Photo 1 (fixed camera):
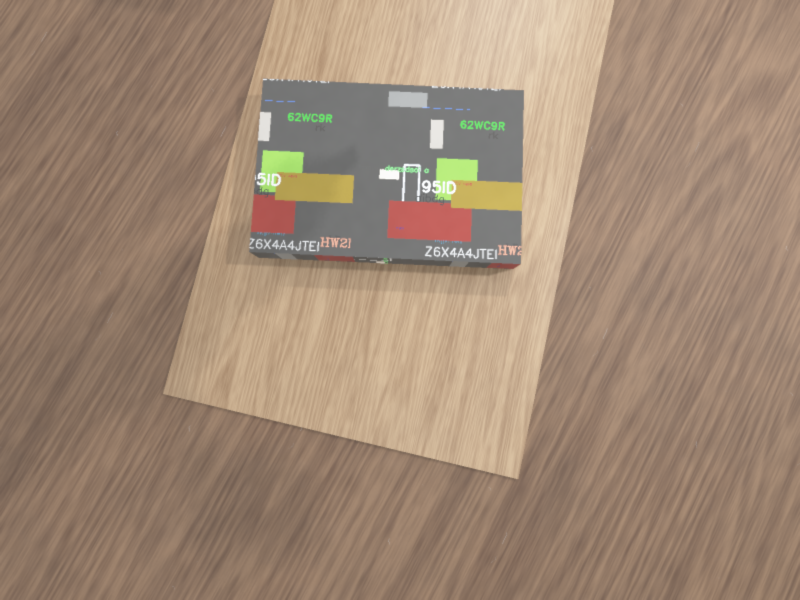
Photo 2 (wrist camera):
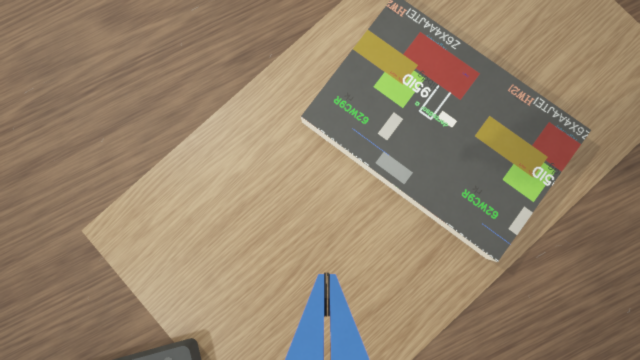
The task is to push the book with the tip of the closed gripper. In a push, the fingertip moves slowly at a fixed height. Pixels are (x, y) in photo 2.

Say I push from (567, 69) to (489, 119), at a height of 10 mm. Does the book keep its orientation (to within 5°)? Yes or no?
No
